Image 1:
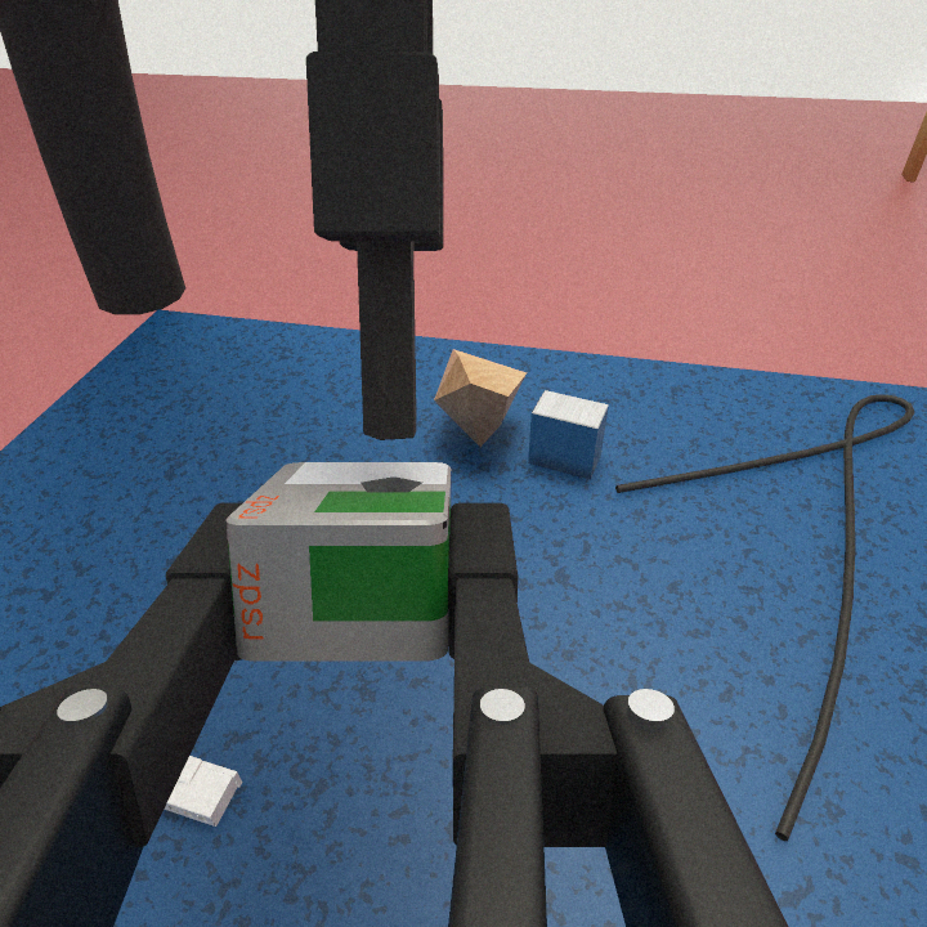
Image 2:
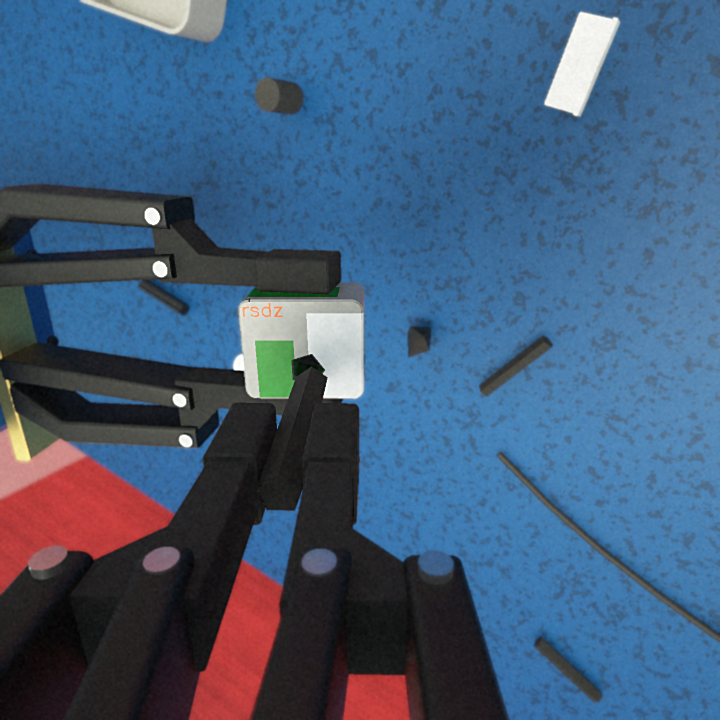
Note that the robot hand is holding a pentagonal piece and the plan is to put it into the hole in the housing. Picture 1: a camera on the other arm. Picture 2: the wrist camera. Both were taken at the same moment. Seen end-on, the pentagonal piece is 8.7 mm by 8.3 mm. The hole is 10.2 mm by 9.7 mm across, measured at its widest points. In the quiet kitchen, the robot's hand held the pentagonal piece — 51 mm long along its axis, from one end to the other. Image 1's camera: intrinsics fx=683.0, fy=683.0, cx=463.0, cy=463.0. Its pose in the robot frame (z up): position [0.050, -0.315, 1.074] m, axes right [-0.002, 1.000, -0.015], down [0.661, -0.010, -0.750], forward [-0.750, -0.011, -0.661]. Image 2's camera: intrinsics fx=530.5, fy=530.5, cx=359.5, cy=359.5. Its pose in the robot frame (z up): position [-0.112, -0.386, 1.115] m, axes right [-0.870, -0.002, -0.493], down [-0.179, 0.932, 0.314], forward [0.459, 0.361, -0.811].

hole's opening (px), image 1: [390, 485]
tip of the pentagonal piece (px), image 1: [392, 434]
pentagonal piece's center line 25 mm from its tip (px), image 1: [388, 271]
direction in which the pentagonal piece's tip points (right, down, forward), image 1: [0.00, 0.97, 0.24]
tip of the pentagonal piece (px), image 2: [312, 381]
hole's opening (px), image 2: [306, 370]
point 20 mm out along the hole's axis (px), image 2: [297, 400]
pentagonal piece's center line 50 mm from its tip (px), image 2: [280, 491]
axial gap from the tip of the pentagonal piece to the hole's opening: 7.6 mm
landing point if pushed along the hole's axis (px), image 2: [315, 370]
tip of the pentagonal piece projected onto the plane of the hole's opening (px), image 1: [393, 481]
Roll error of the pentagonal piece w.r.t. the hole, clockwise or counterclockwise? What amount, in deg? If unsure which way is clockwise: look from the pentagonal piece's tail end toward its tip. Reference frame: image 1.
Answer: counterclockwise, 17°
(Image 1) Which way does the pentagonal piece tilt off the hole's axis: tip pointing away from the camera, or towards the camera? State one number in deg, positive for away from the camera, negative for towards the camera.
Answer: 1
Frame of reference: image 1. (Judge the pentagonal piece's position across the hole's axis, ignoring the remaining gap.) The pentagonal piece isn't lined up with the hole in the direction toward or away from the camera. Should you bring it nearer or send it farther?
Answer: Nearer
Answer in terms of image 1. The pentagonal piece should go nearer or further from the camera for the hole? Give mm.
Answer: Nearer, 2.3 mm.
